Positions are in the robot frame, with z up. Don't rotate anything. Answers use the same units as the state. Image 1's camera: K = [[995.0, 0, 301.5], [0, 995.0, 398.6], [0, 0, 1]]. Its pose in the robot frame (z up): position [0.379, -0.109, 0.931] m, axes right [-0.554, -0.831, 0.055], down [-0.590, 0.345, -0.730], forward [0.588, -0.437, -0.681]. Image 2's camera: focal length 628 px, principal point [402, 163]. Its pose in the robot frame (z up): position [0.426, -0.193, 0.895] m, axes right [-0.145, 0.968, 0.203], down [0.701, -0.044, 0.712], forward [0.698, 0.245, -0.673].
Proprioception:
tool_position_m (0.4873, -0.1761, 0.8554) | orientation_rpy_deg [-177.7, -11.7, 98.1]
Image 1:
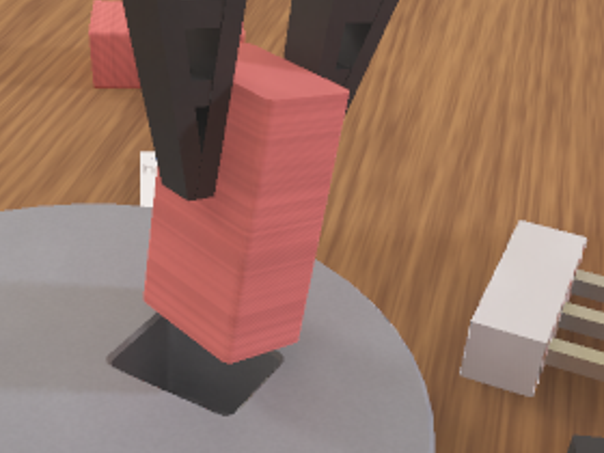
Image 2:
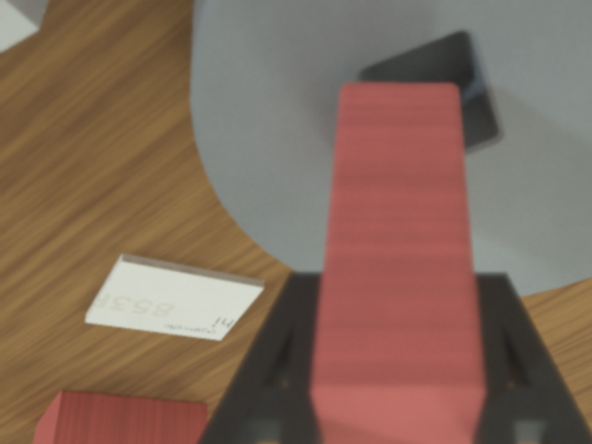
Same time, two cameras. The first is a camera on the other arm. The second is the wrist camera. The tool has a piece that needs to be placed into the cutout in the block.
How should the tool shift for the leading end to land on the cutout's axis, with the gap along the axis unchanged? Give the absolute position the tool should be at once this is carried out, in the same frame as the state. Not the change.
(0.4848, -0.1702, 0.8554)
